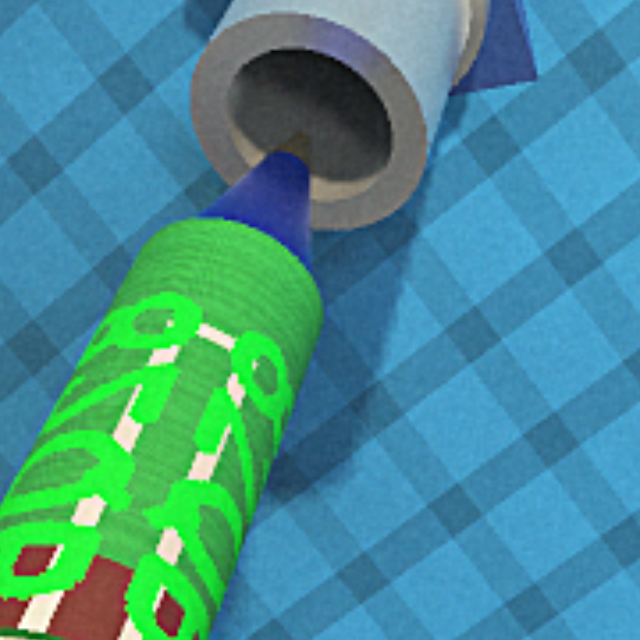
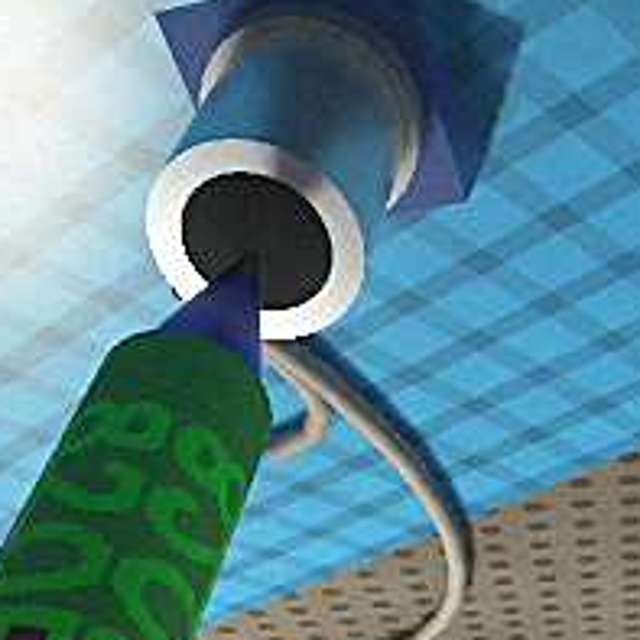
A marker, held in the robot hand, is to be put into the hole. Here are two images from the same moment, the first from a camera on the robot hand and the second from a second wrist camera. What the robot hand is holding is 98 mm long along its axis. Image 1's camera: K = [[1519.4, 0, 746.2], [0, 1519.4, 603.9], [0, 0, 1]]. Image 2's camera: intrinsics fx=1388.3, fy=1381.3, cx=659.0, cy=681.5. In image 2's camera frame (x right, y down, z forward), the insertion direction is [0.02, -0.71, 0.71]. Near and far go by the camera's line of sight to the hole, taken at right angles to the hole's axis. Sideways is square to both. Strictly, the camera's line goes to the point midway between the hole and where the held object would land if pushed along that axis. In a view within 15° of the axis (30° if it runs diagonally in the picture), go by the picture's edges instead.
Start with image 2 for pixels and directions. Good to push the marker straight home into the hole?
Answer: Yes. It's lined up and straight, so push it straight in.
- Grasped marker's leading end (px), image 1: (302, 138)
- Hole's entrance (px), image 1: (309, 127)
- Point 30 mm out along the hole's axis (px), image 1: (246, 267)
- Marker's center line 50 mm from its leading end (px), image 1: (183, 400)
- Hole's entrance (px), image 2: (256, 244)
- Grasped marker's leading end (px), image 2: (253, 256)
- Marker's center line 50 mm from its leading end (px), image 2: (144, 495)
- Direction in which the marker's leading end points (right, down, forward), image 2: [0.02, -0.71, 0.71]
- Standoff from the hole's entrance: 3.0 mm
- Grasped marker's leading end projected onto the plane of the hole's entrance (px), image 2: (258, 245)
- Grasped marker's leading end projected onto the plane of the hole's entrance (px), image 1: (308, 125)
